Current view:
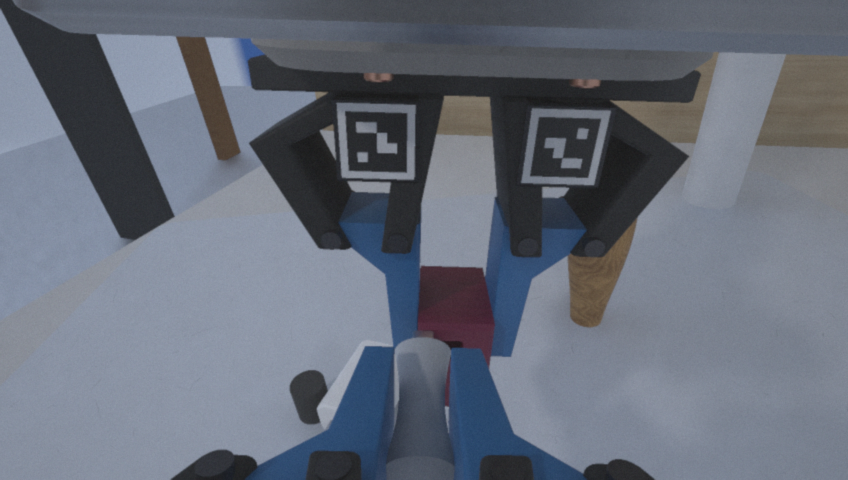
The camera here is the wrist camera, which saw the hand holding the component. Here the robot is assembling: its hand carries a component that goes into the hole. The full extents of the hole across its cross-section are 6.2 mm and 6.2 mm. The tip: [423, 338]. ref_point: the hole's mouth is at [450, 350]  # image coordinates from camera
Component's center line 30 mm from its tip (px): [420, 444]
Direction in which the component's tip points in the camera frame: [0.01, -0.46, 0.89]
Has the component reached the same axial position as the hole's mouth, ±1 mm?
Yes
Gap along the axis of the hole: 0.1 mm
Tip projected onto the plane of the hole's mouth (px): [423, 338]
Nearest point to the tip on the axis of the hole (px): [451, 350]
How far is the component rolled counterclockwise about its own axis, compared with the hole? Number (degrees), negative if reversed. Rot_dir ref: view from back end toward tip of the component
0
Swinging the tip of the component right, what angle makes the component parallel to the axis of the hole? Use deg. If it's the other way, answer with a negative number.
0
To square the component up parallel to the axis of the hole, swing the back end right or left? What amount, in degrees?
0°
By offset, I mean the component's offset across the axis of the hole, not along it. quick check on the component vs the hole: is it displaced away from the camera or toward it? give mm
toward the camera, 4.1 mm
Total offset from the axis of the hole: 8.1 mm
